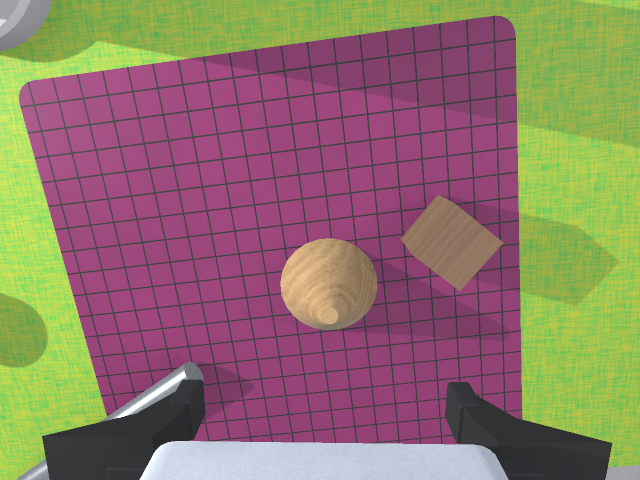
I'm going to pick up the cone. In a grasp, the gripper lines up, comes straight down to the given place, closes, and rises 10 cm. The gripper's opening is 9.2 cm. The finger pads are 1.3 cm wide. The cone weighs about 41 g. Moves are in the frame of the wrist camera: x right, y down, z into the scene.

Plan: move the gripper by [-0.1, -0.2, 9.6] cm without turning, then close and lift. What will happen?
A finger catches its edge, and pushes it aside.
